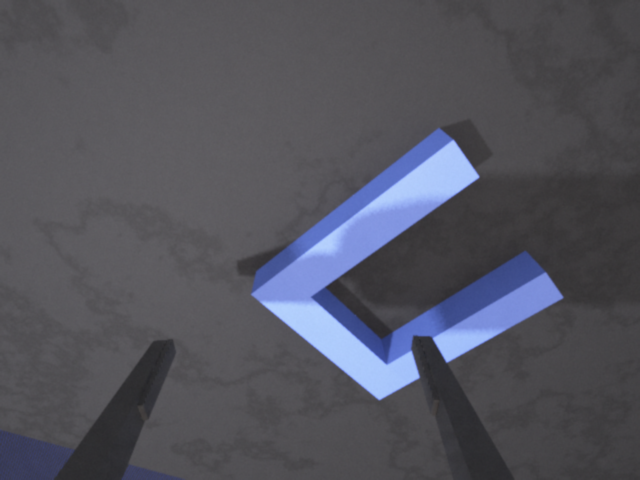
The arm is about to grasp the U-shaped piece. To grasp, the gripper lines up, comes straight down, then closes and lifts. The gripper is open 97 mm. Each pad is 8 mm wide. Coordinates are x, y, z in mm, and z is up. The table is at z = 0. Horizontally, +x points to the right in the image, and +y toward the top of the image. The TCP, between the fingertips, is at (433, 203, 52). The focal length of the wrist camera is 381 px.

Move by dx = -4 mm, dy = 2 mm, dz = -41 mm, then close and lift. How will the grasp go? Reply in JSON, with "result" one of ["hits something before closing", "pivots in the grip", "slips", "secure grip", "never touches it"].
{"result": "secure grip"}
